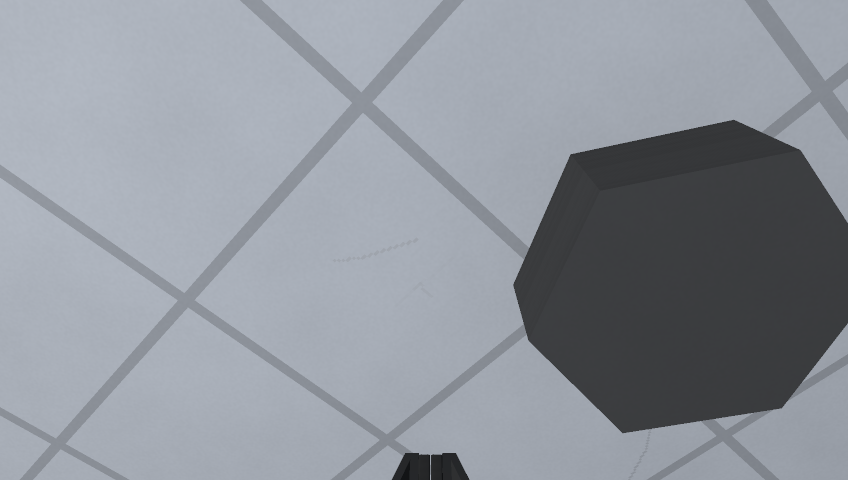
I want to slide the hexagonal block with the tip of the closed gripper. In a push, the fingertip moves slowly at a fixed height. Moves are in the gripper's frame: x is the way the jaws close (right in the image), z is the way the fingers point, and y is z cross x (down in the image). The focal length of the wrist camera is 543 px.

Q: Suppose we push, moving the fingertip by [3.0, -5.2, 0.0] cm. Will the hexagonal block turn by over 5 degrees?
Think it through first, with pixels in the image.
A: The push goes from [430, 467] to [607, 246].
In the image, it goes mostly up.
The center of mass is at [676, 281]. Projected to the push's height, it's at [688, 295].
The push's line passes left of the center of mass.
Pushing up, left of the center of mass, turns it clockwise.
Answer: Yes
